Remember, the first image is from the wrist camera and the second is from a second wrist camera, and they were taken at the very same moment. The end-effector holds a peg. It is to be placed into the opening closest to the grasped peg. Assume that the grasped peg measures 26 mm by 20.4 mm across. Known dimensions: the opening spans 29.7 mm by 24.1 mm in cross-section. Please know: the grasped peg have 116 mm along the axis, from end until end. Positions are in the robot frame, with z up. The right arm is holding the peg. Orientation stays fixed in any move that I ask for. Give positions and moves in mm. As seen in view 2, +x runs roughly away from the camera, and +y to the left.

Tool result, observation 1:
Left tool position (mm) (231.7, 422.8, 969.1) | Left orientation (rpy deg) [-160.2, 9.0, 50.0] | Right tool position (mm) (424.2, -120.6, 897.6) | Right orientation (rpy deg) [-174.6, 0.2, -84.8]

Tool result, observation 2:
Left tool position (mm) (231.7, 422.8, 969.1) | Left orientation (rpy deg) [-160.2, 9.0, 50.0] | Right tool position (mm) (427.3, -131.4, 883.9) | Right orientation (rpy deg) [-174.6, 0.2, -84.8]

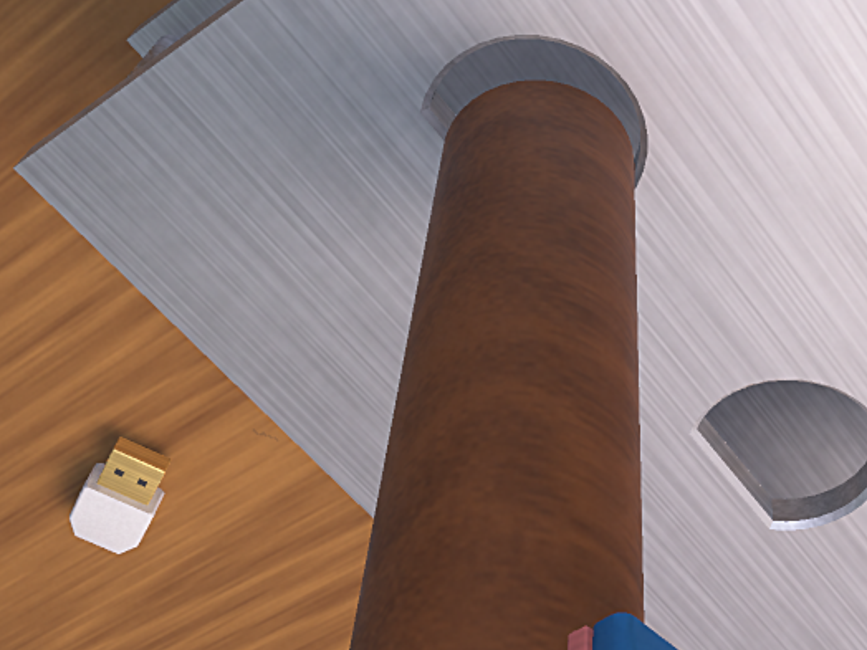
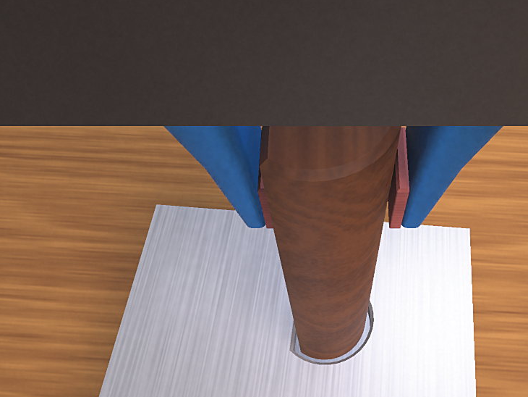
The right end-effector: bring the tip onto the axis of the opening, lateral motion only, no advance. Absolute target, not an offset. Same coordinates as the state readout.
(429.1, -131.4, 883.9)
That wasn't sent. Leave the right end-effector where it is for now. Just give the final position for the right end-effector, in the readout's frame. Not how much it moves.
(427.3, -131.4, 883.9)
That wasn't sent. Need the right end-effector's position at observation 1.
(424.2, -120.6, 897.6)
